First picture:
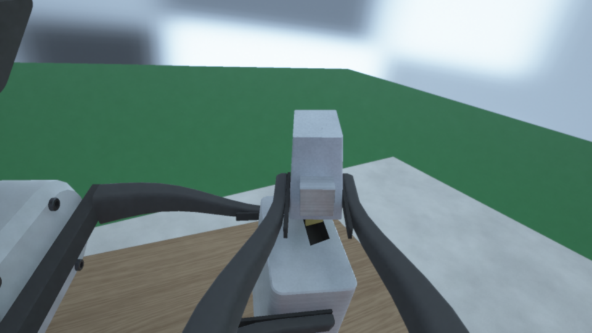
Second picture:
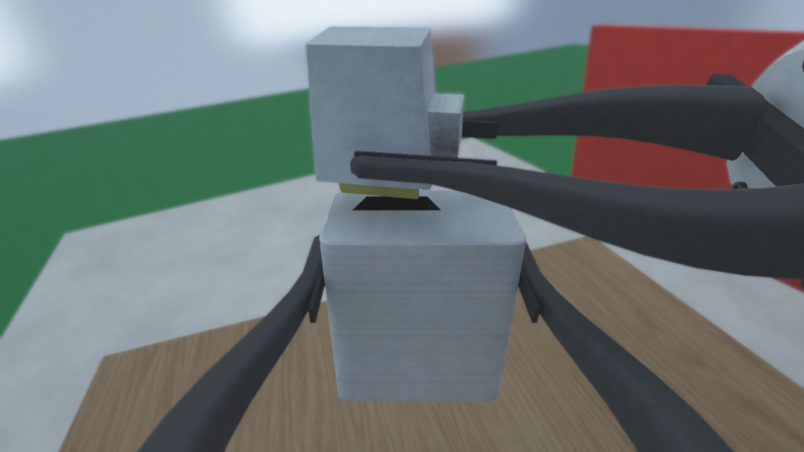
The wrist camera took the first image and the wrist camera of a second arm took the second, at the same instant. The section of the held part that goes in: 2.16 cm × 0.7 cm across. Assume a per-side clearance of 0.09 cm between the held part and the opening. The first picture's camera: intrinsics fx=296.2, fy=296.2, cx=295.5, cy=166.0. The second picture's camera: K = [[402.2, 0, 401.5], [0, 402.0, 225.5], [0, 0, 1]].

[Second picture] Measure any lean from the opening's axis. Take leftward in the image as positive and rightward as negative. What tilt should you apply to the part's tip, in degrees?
2.1°
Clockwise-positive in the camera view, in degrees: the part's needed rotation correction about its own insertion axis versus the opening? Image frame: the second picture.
-11.2°
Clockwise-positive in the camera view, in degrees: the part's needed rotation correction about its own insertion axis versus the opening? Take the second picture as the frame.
-11.2°
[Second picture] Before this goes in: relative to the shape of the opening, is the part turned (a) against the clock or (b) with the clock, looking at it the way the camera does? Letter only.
b
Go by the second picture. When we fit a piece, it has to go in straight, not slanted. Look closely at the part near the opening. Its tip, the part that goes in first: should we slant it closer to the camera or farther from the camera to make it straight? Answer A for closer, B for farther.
A
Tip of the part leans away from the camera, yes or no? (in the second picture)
Yes
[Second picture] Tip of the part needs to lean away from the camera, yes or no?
No
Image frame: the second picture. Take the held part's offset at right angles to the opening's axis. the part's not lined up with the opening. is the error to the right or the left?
to the left
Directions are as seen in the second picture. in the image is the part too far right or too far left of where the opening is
too far left
